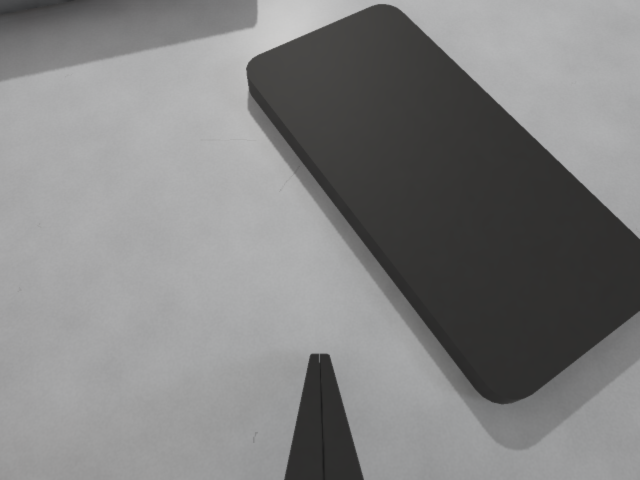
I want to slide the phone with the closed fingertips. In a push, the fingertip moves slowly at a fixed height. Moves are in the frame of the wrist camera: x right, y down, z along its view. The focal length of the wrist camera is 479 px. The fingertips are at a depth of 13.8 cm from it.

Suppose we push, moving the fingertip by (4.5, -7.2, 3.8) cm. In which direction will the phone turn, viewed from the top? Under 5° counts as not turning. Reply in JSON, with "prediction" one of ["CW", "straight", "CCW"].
{"prediction": "straight"}

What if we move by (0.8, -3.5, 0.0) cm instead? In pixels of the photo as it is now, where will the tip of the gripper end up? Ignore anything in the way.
(346, 237)

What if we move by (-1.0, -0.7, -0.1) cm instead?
(284, 333)

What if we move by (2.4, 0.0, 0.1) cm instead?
(402, 357)
